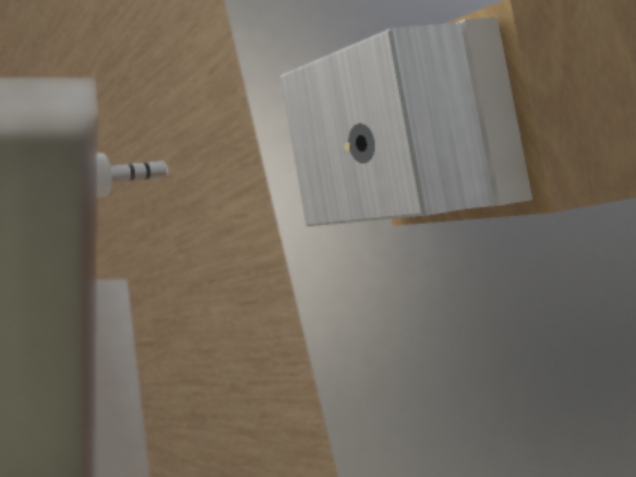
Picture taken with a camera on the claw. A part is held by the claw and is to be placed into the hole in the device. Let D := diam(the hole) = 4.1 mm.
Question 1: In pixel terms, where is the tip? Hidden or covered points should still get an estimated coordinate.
(165, 169)
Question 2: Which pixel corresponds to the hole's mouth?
(361, 143)
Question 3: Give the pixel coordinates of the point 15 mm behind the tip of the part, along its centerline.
(99, 175)
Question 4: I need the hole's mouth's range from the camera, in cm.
19.8 cm
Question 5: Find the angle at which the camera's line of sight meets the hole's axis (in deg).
52 deg
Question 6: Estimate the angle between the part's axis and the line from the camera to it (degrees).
64 deg
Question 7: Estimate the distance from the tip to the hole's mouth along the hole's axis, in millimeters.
50.1 mm
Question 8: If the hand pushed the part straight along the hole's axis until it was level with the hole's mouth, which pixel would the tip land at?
(361, 143)
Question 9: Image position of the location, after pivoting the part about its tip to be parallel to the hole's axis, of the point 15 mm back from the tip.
(99, 178)
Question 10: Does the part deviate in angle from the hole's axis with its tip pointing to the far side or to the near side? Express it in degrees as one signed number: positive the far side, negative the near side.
1
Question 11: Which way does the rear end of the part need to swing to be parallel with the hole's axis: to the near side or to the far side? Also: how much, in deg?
Far side, 1 deg
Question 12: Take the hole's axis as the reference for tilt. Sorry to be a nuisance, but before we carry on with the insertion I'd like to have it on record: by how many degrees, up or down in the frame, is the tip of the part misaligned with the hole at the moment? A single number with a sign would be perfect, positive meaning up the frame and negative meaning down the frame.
-2°
